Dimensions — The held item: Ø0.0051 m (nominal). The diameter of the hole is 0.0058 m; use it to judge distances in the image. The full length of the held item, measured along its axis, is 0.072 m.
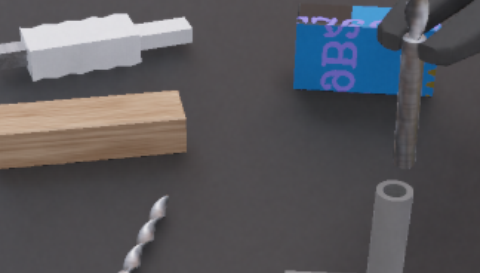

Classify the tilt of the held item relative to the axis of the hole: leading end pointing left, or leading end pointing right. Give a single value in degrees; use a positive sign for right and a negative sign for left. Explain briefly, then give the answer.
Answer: Leading end at [403, 164]
30 mm back along its center line: [413, 46]
If it were straight, that would be at [418, 47]
The difference has a component of 5.2 px left
At about 4.69 px/mm, that's 5.2 / 4.69 = 1.1 mm
Its tail end leans asin(1.1 / 30) = 2° that way, so its leading end points right
So: 2
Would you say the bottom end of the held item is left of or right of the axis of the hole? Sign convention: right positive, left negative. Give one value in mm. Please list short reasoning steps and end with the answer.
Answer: Leading end at [403, 164], hole at [394, 190]
Gap along the axis ≈ 10.1 mm
Pushed straight in, it lands at [399, 200]
Its miss has a component of 5.3 px right
Scale that way ≈ 4.23 px/mm
Offset = 5.3 / 4.23 = 1.3 mm
So: 1.3
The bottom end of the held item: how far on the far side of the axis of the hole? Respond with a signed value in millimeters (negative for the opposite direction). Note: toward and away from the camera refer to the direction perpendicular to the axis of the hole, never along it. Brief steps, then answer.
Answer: Leading end at [403, 164], hole at [394, 190]
Gap along the axis ≈ 10.1 mm
Pushed straight in, it lands at [399, 200]
Its miss has a component of 9.0 px towards the camera
Scale that way ≈ 2.36 px/mm
Offset = 9.0 / 2.36 = 3.8 mm
So: -3.8
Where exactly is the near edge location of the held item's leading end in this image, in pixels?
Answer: [403, 169]
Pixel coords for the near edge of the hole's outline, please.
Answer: [393, 197]
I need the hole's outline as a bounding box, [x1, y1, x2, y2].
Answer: [382, 183, 406, 197]
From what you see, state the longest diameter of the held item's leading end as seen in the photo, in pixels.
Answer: 18 px
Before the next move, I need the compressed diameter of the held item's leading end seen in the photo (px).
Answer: 9 px
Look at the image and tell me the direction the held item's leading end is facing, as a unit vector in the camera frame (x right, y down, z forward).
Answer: [0.03, 0.81, 0.58]
